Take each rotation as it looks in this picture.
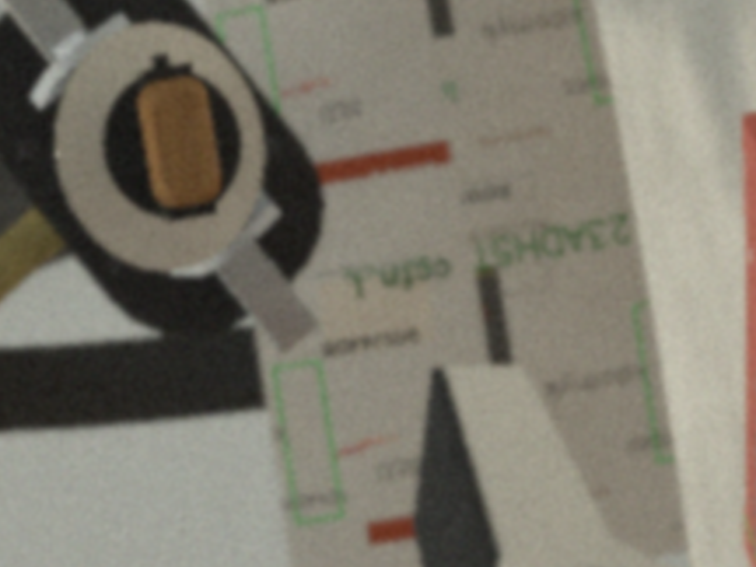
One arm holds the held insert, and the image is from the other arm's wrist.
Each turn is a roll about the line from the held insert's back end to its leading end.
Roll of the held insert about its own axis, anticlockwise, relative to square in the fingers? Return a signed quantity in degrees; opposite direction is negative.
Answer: -29
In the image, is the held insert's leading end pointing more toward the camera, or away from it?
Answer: toward
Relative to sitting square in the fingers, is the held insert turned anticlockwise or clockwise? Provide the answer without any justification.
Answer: clockwise
